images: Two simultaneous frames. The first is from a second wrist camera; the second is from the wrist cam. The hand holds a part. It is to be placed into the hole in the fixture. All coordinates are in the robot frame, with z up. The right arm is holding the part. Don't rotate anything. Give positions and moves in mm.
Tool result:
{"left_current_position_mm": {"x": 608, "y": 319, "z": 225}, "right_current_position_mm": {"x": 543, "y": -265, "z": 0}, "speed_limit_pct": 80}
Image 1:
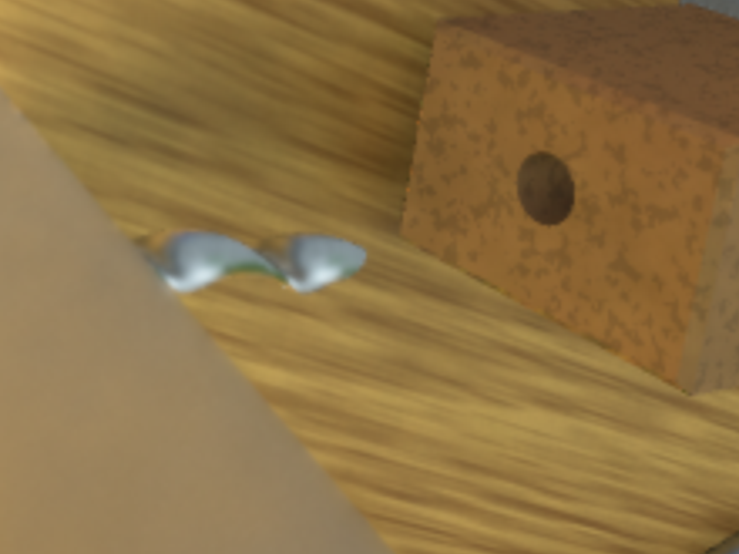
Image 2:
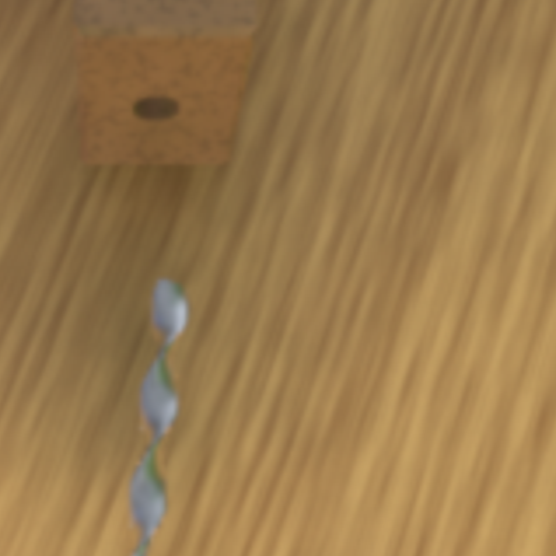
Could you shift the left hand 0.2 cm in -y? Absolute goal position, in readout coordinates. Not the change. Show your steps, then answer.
Now at {"x": 608, "y": 319, "z": 225}
Move by {"x": 0, "y": -2, "z": 0}
x: 608 + 0 = 608
y: 319 - 2 = 317
z: 225 + 0 = 225
Answer: {"x": 608, "y": 317, "z": 225}
